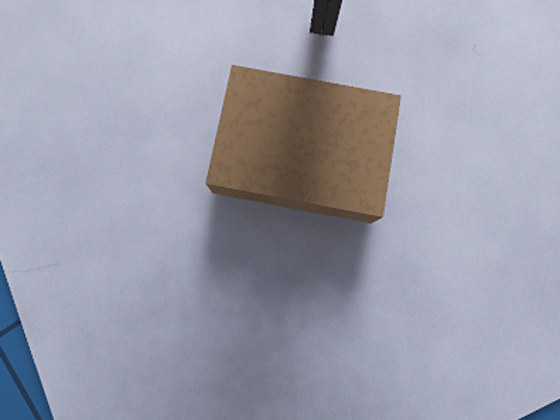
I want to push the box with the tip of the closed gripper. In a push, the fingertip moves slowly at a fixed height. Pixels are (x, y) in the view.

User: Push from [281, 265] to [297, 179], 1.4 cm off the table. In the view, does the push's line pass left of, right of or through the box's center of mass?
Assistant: Through it

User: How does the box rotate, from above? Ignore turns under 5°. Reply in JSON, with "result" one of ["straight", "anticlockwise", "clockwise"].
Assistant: {"result": "straight"}
